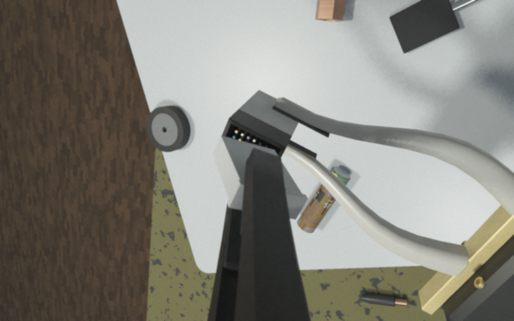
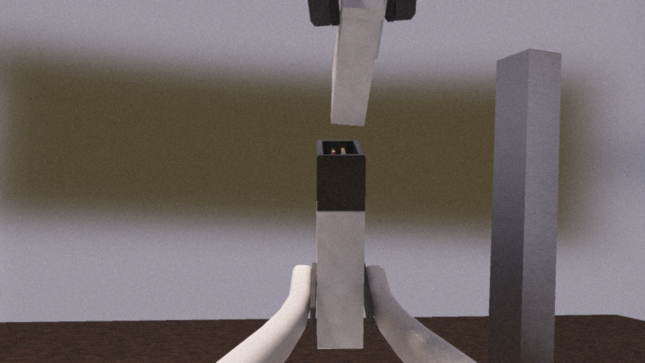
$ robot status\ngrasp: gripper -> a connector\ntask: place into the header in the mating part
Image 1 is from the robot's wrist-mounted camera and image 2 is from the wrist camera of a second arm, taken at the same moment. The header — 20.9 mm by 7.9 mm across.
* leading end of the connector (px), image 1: (244, 151)
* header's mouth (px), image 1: (251, 144)
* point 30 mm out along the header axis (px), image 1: (225, 180)
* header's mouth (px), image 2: (339, 147)
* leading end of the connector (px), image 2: (347, 98)
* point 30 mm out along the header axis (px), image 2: (339, 17)
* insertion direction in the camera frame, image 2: [0.00, 0.98, 0.21]
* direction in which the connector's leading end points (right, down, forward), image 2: [-0.08, 0.73, 0.68]
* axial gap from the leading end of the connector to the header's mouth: 11 mm
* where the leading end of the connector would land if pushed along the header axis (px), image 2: (346, 146)
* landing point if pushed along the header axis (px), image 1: (252, 140)
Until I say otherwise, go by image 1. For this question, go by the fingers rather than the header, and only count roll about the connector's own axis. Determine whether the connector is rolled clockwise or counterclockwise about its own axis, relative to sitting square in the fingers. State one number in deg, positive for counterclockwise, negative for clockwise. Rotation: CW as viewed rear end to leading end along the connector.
-4
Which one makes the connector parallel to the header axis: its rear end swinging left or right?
left
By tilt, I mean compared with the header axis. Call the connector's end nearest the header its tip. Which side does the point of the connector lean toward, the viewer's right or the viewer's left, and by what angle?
The viewer's left, 30°
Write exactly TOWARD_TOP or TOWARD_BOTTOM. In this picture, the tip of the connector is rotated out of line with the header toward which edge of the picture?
TOWARD_TOP
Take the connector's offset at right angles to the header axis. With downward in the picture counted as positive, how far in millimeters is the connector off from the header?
-2 mm
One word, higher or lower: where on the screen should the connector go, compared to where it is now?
lower
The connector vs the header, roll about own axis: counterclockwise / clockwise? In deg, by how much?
clockwise, 1°
